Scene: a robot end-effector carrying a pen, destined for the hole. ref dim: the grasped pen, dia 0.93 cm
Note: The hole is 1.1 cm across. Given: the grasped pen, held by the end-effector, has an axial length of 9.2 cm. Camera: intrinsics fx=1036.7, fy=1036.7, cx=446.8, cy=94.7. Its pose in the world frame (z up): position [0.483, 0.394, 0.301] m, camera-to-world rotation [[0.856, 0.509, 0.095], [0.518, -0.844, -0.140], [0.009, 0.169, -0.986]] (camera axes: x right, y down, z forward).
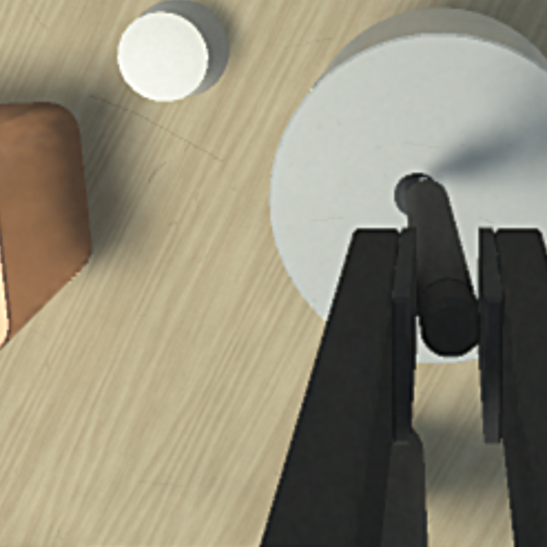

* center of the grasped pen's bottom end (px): (422, 178)
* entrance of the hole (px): (417, 195)
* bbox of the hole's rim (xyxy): [393, 172, 440, 218]
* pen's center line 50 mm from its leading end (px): (435, 243)
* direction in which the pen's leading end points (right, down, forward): [-0.07, -0.16, 0.98]
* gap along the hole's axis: 0.0012 m
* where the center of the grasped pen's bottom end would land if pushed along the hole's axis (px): (422, 176)
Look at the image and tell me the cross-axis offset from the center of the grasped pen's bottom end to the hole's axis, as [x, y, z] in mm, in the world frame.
[1.2, -4.5, 0.0]
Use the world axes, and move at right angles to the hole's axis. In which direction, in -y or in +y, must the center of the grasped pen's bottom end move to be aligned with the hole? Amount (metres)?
-y, 0.0045 m
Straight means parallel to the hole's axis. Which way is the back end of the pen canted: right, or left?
It's canted right.
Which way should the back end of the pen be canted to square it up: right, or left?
It should be canted left.
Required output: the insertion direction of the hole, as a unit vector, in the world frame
[0.00, 0.00, -1.00]
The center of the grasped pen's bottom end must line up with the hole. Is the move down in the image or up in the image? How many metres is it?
down, 0.0044 m
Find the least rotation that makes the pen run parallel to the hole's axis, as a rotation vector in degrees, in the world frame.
[2, -3, 0]
